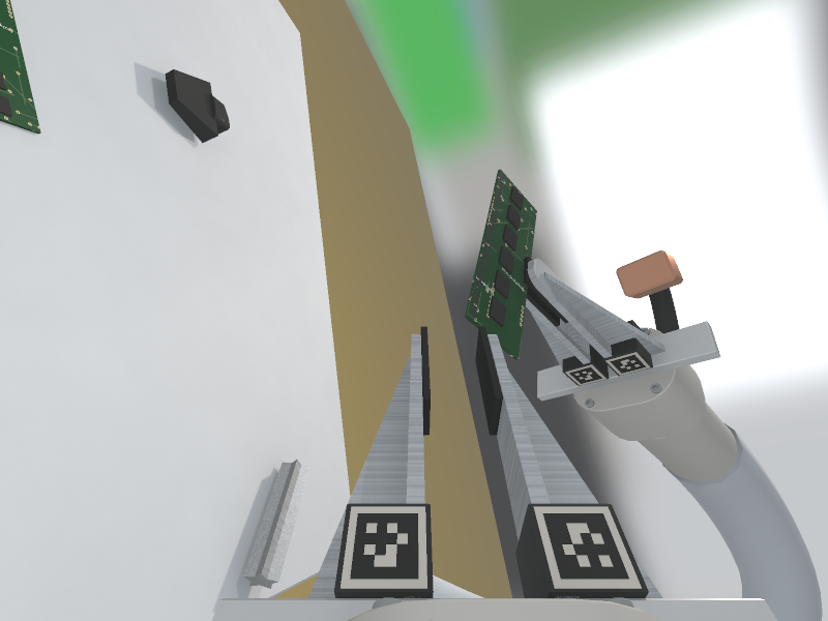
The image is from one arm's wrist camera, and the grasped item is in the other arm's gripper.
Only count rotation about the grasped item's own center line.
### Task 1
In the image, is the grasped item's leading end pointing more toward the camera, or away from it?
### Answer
toward
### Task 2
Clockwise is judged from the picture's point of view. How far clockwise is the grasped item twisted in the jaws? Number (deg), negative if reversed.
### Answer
4
